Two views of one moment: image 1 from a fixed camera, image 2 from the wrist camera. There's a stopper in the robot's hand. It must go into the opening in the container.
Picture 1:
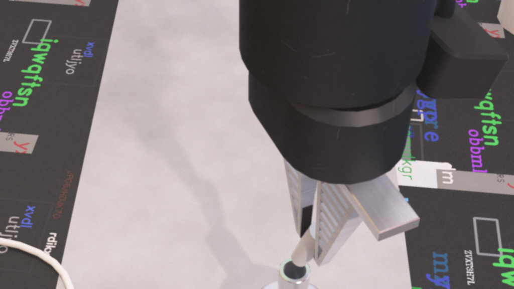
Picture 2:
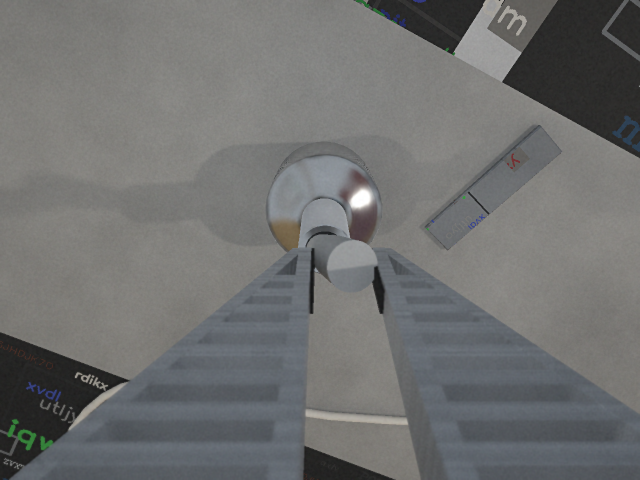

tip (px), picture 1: (299, 258)
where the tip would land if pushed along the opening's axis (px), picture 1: (298, 266)
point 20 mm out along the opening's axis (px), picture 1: (296, 246)
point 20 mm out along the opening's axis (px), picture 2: (325, 278)
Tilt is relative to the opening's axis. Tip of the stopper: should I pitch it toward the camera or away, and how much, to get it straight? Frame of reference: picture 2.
Toward, 14°
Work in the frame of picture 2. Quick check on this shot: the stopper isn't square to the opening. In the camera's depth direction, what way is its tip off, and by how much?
Away from the camera, 14°
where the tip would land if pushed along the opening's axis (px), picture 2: (321, 241)
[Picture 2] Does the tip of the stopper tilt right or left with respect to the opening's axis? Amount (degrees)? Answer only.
left, 15°
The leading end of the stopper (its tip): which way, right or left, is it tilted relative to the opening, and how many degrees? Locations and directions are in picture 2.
Left, 15°
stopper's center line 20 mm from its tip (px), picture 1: (314, 240)
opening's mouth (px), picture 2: (324, 249)
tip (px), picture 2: (321, 249)
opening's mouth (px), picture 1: (294, 269)
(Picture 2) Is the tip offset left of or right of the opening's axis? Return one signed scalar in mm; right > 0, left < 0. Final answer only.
-1.0
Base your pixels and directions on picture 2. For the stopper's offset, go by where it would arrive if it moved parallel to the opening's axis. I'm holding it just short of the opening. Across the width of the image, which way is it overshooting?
To the left.
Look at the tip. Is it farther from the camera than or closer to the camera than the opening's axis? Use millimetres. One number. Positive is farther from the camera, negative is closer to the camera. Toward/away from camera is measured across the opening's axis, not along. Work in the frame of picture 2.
-2.8
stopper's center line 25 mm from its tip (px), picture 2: (347, 263)
